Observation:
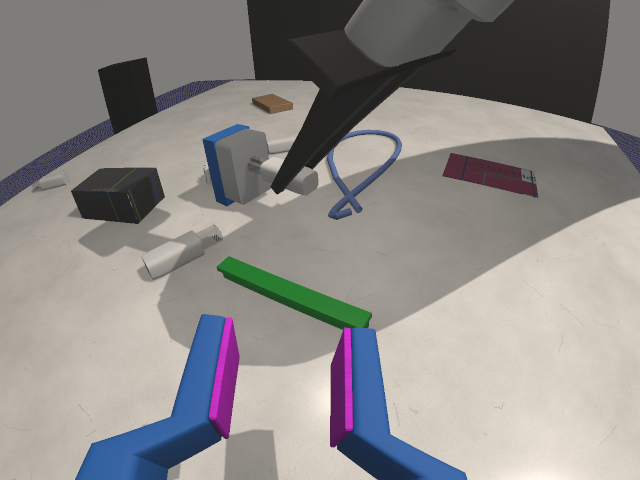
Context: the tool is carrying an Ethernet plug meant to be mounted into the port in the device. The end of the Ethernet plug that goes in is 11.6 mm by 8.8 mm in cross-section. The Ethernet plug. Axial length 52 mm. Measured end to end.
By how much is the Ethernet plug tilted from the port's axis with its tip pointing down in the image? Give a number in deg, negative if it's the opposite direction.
-1

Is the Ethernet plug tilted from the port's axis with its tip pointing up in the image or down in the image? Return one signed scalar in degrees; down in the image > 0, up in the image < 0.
-1

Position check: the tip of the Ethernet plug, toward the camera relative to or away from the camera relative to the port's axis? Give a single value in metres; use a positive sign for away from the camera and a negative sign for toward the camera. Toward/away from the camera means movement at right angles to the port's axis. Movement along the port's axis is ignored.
-0.0019

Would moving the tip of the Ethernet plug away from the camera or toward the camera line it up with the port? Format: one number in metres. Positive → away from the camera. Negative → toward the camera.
+0.0019

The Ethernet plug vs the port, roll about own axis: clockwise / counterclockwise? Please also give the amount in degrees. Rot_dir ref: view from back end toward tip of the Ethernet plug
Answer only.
counterclockwise, 2 degrees
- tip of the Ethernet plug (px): (254, 163)
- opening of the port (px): (254, 163)
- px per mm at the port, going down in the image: 1.4
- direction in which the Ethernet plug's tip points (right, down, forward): [-0.77, -0.36, 0.52]
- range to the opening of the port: 25.7 cm
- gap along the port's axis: 0.0020 m
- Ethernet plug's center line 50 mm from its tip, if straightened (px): (308, 180)
